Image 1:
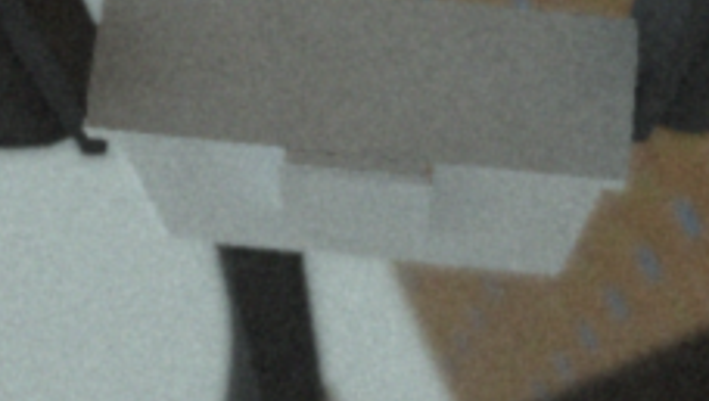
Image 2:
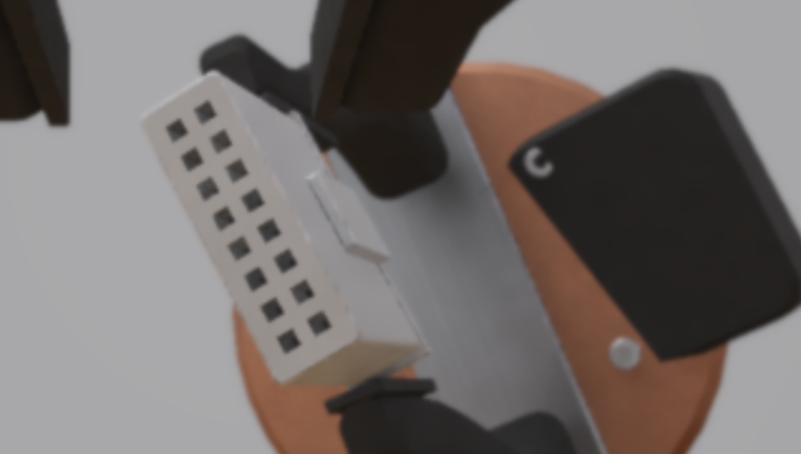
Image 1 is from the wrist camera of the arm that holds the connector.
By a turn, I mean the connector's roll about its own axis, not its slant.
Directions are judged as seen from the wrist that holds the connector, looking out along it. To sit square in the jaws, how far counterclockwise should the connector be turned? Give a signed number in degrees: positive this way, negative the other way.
+7
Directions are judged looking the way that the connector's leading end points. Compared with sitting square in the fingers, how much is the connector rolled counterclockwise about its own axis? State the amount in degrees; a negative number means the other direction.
-7
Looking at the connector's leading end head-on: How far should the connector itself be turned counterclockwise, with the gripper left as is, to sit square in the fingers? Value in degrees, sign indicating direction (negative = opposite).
-7
